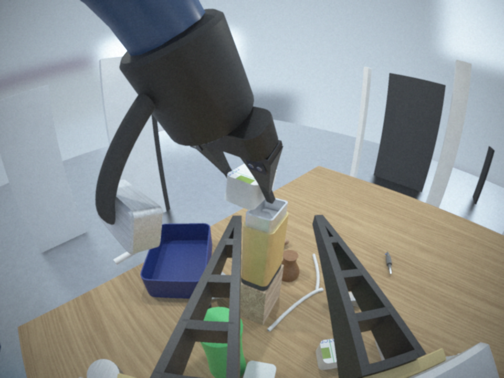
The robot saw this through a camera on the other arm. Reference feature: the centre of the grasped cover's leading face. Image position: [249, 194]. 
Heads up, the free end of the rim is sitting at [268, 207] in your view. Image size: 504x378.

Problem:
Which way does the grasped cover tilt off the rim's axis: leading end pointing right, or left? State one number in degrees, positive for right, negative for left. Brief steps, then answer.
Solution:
Leading end at [249, 194]
20 mm back along its center line: [252, 179]
If it were straight, that would be at [250, 178]
The difference has a component of 2.0 px right
At about 0.88 px/mm, that's 2.0 / 0.88 = 2.3 mm
Its back end leans asin(2.3 / 20) = 7° that way, so its leading end points left
Final answer: -7
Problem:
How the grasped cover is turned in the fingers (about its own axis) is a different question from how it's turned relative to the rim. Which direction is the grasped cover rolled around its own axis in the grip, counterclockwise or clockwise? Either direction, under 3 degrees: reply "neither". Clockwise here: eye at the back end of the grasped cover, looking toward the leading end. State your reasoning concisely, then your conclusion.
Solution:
Across its leading end, its midline runs from [235, 189] to [264, 200]
Square in the fingers, that would run from [237, 188] to [262, 201]
So it's rolled about 9° counterclockwise
Final answer: Counterclockwise
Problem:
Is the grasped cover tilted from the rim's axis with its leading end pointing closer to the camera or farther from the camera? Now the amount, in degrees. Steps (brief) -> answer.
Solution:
If it were straight, the grasped cover would be seen about 65° from end-on
It's seen about 61° from end-on
Its back end leans 65 - 61 = 4° closer to the camera, so its leading end points farther from the camera
Final answer: Farther, 4 degrees
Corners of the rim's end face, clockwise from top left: [244, 213], [264, 195], [288, 201], [271, 221]
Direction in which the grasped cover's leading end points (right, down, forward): [-0.16, 0.88, 0.46]
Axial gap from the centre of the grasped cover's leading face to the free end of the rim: 14.4 mm
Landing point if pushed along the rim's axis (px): [249, 205]
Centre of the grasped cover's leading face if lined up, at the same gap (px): [268, 196]
